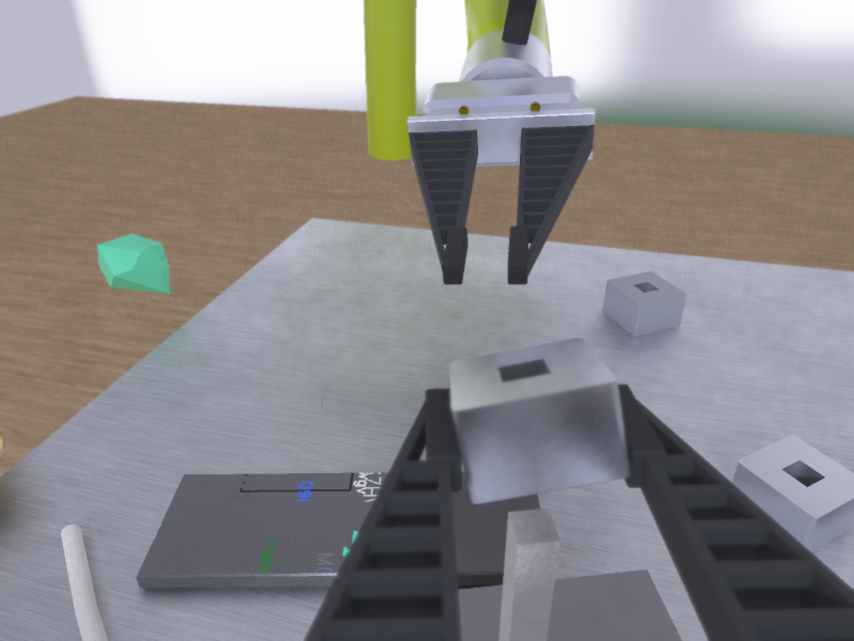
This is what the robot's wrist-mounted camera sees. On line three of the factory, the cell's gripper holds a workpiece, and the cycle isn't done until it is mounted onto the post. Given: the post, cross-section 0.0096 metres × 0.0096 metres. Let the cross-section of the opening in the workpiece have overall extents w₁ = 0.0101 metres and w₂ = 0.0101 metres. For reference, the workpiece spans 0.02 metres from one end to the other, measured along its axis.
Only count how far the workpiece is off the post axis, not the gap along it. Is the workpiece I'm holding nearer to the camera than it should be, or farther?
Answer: It's farther than it should be.
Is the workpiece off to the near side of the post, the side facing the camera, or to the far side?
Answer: far
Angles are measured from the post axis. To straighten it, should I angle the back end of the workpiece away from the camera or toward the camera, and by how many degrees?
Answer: Toward the camera, 14.4 degrees
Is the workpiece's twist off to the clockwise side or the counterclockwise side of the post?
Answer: clockwise
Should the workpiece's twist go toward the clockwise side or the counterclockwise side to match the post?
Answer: counterclockwise
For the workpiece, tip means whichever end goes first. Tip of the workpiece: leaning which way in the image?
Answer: Right
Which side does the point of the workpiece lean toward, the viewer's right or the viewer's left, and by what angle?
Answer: The viewer's right, 14.5°
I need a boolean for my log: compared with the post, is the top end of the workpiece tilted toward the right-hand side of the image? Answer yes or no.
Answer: no
